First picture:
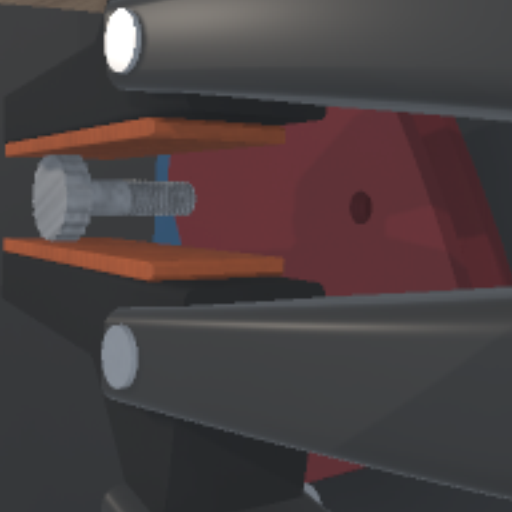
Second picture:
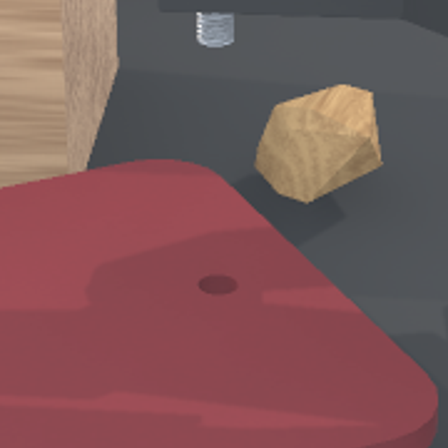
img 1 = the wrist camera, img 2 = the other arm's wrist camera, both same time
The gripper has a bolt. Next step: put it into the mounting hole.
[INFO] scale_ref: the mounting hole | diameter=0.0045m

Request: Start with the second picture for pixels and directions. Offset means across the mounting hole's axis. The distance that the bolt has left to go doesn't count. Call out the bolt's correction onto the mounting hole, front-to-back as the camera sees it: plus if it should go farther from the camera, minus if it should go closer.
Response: -0.9 mm
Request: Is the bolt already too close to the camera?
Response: No
